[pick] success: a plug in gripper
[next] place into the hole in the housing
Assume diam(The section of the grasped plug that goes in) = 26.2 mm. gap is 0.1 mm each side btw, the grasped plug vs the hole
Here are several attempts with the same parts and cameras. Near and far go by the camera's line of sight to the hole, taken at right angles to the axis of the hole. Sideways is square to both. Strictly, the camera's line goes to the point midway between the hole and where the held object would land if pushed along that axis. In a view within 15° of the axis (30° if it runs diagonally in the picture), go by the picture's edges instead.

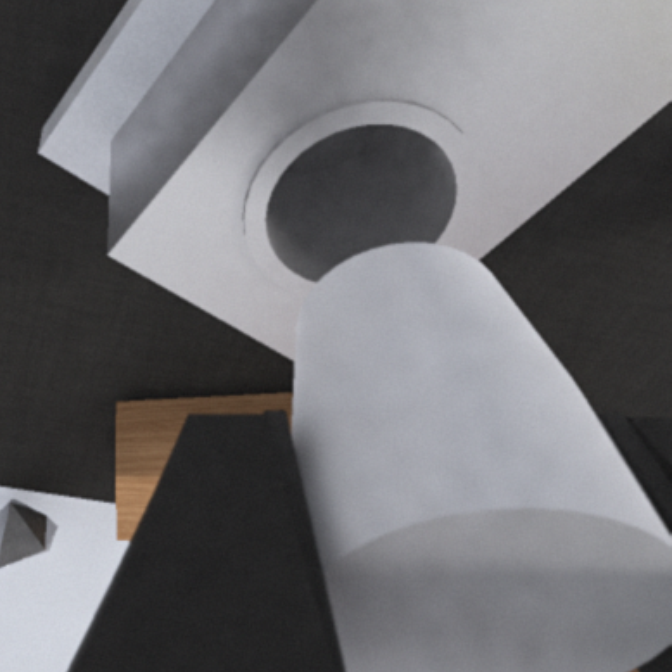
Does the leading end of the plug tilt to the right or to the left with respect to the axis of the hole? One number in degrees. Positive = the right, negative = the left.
+4
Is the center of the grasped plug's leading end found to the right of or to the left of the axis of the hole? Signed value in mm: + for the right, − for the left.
-1.5
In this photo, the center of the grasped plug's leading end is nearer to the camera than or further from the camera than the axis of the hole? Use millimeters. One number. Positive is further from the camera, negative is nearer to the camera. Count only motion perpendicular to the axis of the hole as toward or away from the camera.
-3.0
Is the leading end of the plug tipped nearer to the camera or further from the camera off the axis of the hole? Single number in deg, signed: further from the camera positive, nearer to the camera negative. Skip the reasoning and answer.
+3
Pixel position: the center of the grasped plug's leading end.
[397, 325]

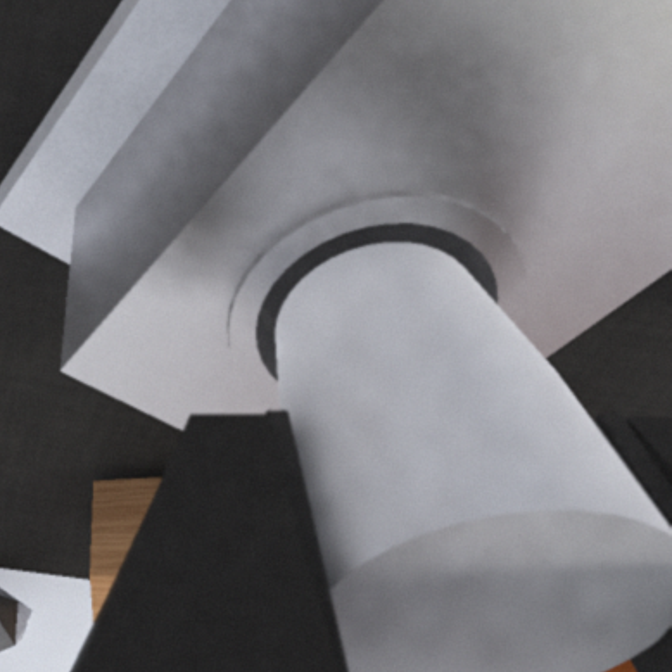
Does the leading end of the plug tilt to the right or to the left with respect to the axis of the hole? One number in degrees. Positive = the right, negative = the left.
0
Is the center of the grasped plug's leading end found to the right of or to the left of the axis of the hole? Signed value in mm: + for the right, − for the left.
0.0
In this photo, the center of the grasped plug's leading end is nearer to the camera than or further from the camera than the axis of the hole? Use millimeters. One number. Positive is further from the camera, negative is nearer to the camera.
0.0
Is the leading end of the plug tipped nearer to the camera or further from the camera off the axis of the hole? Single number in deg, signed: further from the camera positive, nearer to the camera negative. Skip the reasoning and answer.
0
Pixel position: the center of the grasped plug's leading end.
[374, 324]

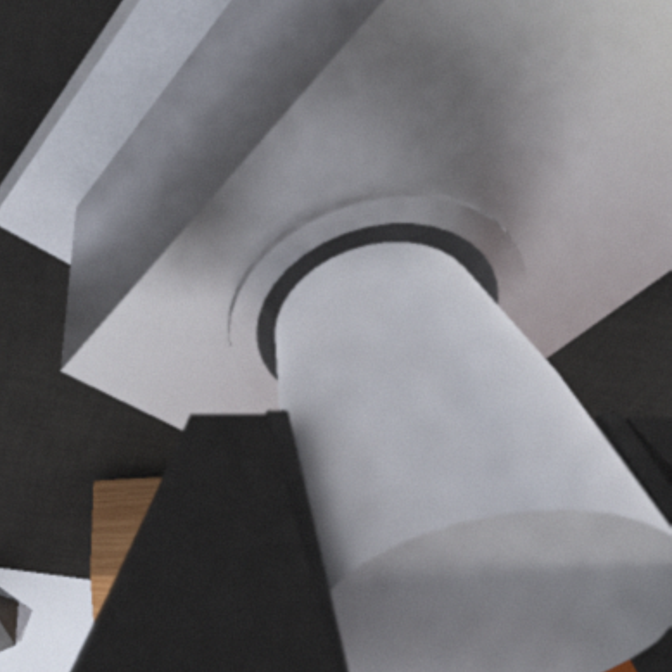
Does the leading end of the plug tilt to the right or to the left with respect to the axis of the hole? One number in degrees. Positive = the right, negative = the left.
0
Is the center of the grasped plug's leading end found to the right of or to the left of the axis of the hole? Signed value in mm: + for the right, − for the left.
-0.1
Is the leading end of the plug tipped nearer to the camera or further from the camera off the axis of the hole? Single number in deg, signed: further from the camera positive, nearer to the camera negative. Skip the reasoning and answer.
0
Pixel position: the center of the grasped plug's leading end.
[374, 324]

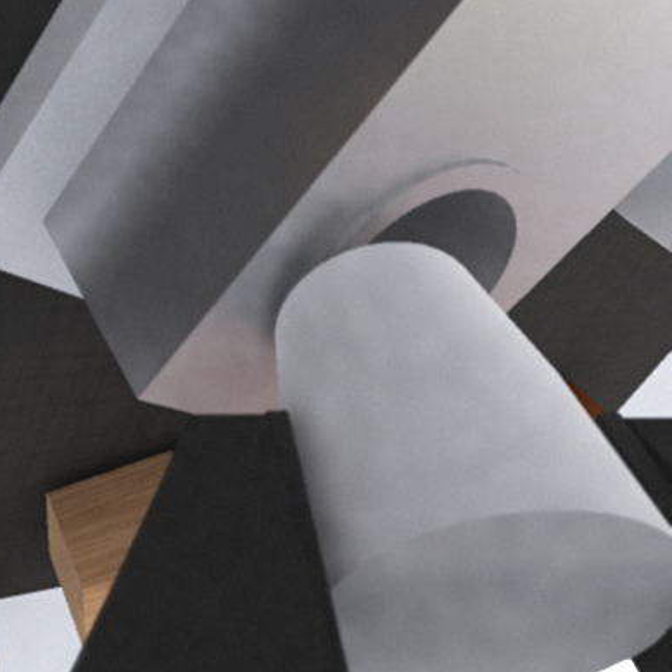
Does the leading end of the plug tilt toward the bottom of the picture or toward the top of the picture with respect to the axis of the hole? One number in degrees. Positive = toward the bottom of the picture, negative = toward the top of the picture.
-13
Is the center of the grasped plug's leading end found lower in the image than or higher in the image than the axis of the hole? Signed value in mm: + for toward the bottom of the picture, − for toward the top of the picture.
+6.7
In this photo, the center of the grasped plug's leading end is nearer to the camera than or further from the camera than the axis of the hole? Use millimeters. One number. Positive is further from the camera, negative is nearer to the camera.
-7.0
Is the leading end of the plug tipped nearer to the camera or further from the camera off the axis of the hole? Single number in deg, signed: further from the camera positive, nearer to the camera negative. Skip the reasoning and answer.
+17
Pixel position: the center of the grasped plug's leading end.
[374, 324]

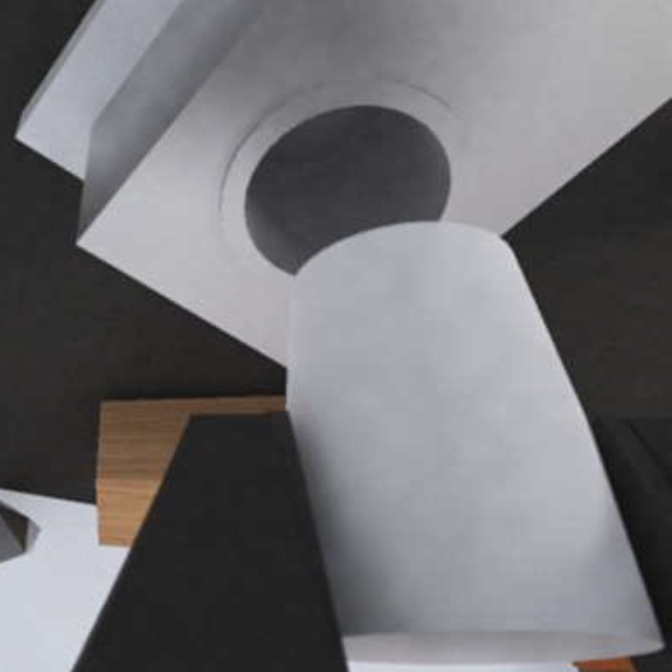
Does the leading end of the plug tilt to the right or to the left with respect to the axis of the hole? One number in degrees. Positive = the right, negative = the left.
+10
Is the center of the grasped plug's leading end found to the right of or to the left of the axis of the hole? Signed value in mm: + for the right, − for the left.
+1.9
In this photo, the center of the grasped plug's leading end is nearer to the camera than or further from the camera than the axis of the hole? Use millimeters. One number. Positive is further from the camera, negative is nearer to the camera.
-3.1
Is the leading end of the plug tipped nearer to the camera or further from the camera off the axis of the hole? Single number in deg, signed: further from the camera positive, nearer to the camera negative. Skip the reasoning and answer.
-19
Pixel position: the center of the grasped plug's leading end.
[398, 283]

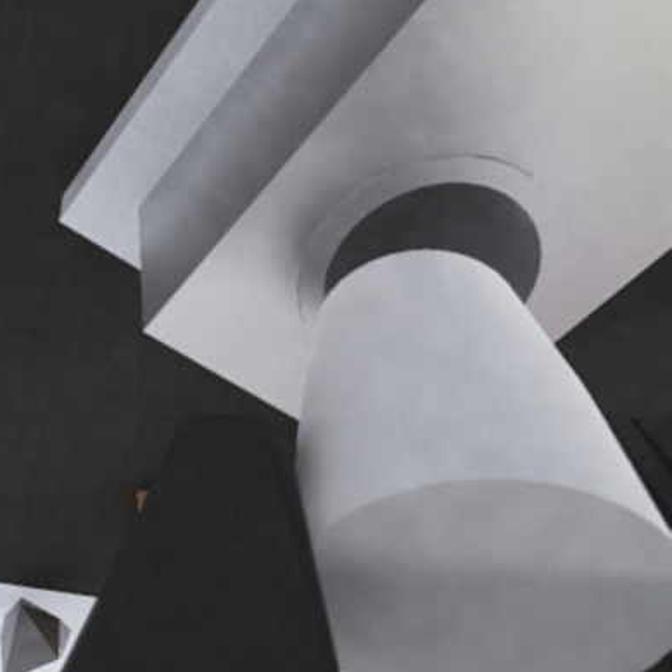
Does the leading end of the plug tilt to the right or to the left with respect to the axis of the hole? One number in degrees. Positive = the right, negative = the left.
+9
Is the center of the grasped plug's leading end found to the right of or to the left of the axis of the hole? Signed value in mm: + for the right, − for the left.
-4.7
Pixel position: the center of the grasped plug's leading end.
[414, 335]

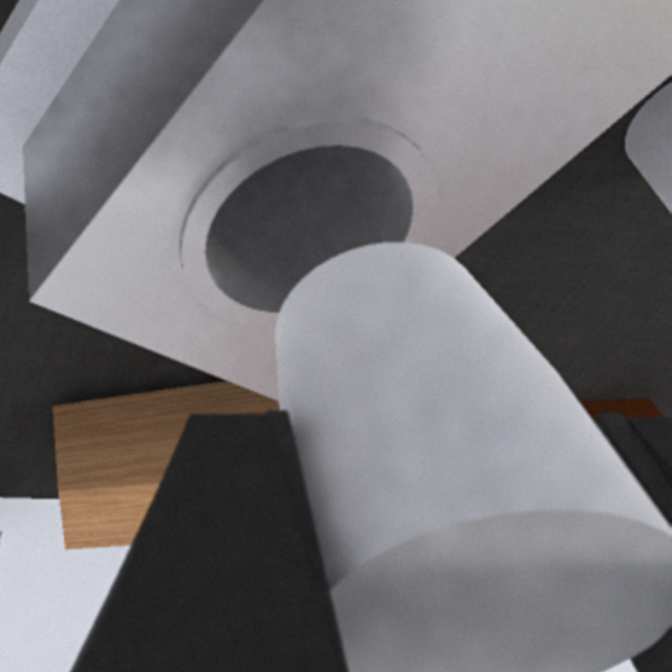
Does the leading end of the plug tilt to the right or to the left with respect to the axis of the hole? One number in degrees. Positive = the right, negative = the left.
+3
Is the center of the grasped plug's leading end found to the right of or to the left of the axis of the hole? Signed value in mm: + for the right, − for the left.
+2.4
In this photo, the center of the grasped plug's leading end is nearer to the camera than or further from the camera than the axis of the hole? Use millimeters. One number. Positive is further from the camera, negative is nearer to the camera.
+1.7
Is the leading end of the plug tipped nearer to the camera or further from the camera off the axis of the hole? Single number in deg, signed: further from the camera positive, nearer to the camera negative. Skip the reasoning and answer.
+8
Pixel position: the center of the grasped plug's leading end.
[374, 324]

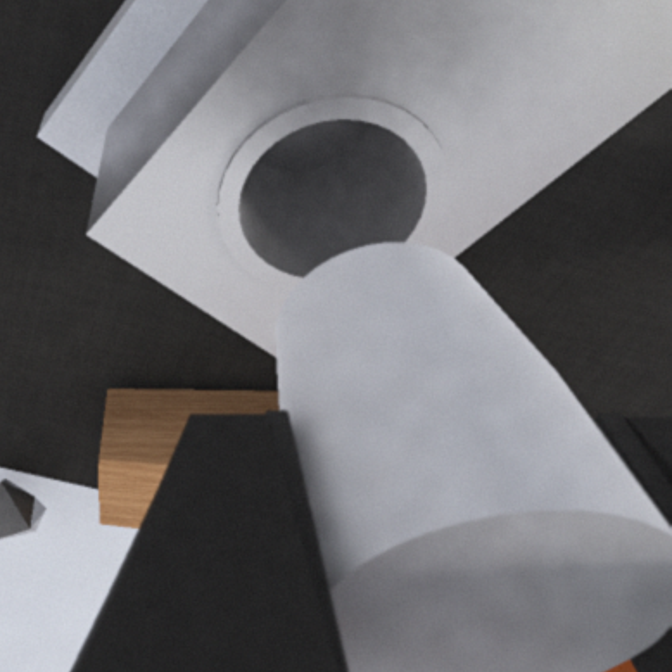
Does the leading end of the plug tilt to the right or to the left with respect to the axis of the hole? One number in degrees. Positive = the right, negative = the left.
-4
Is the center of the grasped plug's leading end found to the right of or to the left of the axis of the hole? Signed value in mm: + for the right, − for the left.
+1.1
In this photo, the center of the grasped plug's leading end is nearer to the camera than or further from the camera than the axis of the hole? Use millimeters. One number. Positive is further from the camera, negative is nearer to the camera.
-2.1
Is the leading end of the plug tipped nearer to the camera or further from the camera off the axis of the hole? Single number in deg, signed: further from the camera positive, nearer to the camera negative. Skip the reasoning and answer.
-2
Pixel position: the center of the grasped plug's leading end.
[374, 324]
